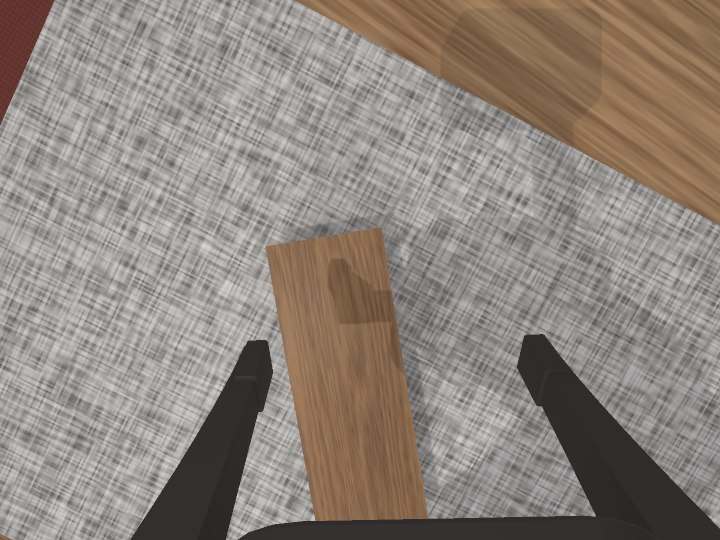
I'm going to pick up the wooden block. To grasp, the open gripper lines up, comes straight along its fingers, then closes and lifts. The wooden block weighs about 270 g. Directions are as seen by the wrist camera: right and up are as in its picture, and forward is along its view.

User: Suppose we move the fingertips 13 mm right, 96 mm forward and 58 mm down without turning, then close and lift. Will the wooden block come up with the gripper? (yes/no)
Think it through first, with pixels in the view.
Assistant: Open fingertips: (333, 421) and (471, 418)
Their height above the table: 35 mm
Way in: a finger hits the wooden block at (323, 445).
Answer: no

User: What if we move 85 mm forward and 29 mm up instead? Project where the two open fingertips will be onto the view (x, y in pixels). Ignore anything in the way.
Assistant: (308, 266) and (453, 263)

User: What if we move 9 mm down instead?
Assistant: (271, 384) and (519, 379)

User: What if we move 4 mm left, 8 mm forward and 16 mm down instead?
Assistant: (264, 399) and (497, 395)

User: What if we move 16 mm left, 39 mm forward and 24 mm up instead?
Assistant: (254, 277) and (441, 273)
